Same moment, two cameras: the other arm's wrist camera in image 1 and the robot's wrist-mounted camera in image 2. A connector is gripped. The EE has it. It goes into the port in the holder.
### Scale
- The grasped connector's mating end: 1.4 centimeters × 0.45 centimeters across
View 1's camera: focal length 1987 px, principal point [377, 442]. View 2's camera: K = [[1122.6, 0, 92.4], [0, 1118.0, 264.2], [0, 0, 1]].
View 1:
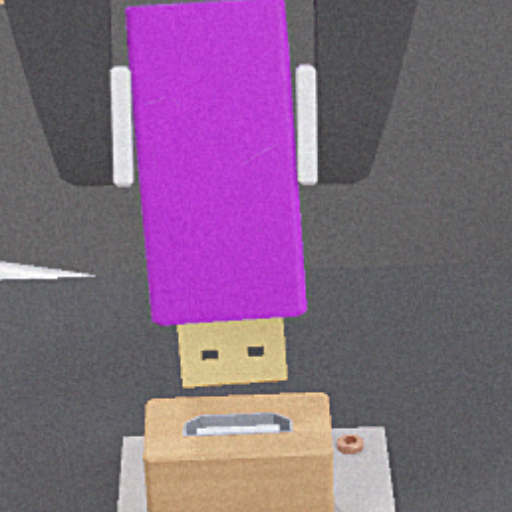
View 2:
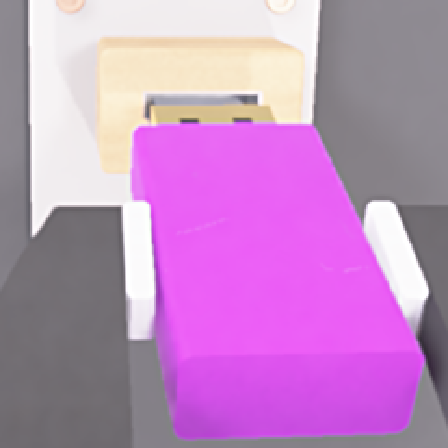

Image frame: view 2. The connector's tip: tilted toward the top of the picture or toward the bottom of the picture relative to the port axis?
Up
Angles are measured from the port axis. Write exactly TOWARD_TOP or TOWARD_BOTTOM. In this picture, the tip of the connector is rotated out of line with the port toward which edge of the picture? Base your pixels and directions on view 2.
TOWARD_TOP
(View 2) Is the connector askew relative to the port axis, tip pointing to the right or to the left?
Left
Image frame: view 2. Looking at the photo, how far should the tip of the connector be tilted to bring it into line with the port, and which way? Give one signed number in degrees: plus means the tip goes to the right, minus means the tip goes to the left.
2°
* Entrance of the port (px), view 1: [237, 424]
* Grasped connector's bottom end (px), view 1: [235, 380]
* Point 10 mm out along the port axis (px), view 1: [234, 360]
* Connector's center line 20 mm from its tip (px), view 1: [223, 233]
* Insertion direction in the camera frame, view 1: [0.00, 0.84, 0.54]
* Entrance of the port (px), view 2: [201, 112]
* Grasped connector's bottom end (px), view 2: [209, 121]
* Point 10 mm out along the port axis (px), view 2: [212, 125]
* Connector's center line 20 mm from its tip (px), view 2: [237, 208]
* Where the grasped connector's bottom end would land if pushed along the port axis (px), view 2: [202, 112]
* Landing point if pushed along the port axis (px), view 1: [237, 424]
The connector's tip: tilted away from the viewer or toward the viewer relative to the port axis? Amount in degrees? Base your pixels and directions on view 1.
Toward, 18°
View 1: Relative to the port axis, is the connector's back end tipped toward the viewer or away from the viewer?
Away
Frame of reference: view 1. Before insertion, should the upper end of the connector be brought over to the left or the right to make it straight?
right
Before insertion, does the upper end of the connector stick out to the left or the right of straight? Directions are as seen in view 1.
left
